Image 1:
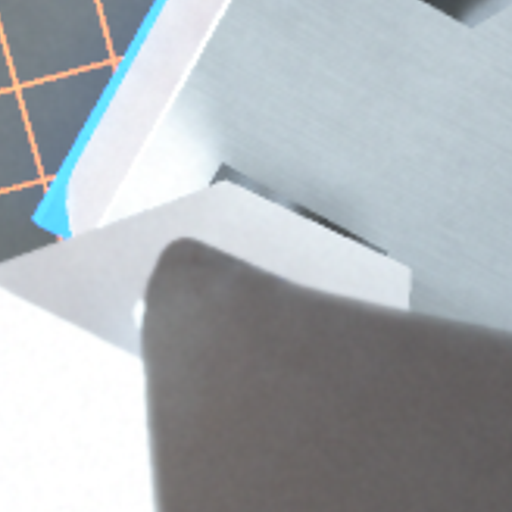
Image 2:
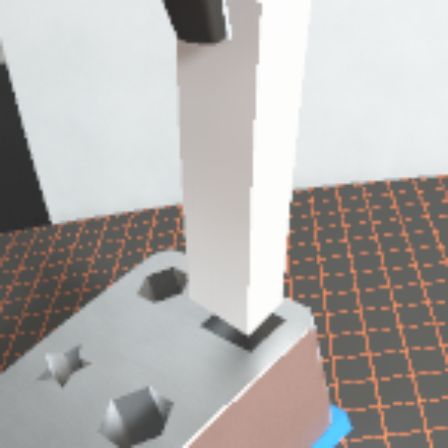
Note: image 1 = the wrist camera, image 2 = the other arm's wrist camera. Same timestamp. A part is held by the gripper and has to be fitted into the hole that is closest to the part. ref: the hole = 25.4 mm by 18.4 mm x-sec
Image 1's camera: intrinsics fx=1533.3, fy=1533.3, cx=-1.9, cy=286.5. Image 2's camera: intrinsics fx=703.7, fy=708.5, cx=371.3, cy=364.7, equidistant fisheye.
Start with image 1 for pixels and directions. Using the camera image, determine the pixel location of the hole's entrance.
[269, 267]
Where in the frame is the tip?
[284, 288]
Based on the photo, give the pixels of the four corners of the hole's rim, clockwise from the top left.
[221, 162], [388, 252], [316, 369], [151, 283]
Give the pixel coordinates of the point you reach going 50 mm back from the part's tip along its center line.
[240, 348]
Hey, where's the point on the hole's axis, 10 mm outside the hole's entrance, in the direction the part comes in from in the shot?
[283, 287]
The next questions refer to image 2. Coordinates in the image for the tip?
[235, 299]
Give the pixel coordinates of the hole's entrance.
[242, 322]
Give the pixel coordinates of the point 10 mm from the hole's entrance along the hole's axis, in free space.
[236, 300]
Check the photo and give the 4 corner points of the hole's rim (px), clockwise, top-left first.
[199, 326], [235, 295], [286, 319], [250, 352]
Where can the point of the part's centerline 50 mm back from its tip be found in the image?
[236, 186]
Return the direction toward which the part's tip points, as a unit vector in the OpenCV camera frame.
[-0.15, 0.56, 0.81]
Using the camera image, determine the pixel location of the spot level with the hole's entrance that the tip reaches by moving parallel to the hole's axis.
[242, 322]
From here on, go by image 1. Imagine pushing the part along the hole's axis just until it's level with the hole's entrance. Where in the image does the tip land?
[270, 268]
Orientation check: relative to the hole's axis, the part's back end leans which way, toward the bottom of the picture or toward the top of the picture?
Up
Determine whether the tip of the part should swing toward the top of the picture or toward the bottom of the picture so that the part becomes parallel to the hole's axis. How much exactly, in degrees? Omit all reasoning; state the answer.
Up, 8°
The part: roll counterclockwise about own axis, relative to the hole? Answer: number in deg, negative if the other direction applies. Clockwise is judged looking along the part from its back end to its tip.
4
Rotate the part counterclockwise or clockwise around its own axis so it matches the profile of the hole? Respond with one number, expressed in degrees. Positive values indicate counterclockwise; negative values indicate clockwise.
-4
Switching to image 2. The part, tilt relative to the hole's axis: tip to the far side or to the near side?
Far side
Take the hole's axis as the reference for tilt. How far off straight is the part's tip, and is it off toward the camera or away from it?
14°, away from the camera
